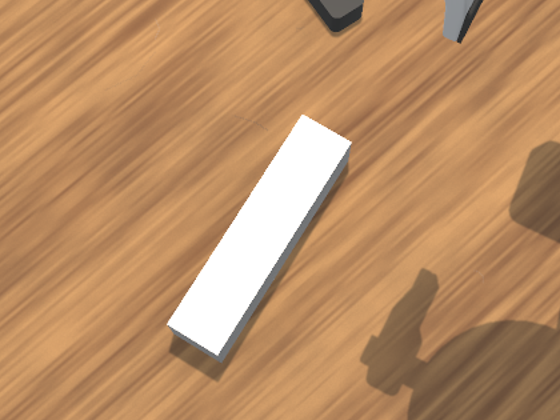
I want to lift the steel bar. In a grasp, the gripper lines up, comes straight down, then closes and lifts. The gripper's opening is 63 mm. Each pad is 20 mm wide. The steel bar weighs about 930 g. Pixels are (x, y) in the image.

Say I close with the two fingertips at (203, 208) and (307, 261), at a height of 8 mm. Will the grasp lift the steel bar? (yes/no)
yes
